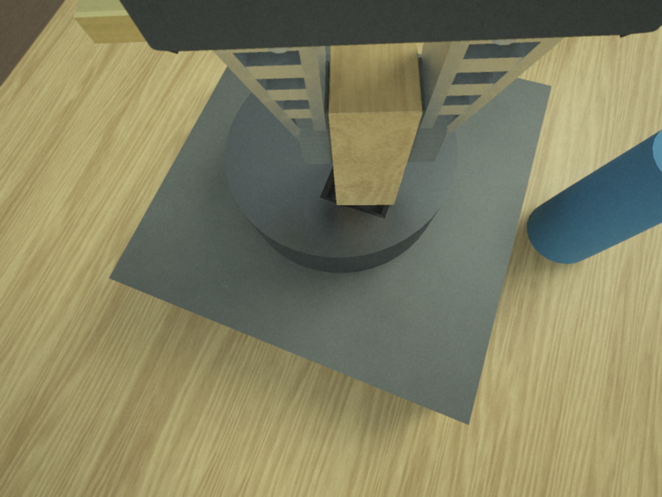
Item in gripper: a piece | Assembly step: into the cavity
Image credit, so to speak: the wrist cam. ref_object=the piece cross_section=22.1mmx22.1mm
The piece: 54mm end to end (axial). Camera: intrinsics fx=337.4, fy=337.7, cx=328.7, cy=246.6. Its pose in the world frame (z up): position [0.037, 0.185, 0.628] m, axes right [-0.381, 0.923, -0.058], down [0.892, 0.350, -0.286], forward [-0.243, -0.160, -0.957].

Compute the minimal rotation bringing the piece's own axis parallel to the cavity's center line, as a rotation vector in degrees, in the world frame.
[0, 0, 0]
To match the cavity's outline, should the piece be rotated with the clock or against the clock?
with
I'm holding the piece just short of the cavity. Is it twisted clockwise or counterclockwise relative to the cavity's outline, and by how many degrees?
Counterclockwise, 20 degrees.
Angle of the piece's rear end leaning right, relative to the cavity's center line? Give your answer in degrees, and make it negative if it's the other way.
0
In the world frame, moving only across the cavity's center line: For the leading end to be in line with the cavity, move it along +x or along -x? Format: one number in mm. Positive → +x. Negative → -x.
-0.7
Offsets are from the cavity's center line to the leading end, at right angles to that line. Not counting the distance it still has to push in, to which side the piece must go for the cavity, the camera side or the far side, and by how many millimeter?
To the far side, 0.9 mm.
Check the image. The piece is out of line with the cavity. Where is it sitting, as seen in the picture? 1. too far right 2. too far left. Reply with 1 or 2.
1
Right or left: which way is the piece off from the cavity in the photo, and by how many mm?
Right, 0.8 mm
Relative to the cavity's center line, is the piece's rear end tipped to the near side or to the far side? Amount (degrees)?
0 degrees
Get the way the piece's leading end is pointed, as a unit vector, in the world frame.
[0.00, 0.00, -1.00]
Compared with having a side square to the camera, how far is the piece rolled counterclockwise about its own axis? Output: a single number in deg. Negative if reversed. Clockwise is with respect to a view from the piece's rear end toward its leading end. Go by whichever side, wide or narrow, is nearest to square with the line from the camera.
+5
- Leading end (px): (364, 179)
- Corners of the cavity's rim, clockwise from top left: (345, 146), (399, 162), (381, 212), (326, 194)
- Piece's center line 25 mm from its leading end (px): (368, 143)
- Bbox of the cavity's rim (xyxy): [326, 146, 399, 212]
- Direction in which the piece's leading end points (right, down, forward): [0.06, 0.29, 0.96]
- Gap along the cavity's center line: 1.1 mm
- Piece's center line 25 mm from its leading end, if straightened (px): (368, 143)
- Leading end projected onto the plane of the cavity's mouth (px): (364, 180)
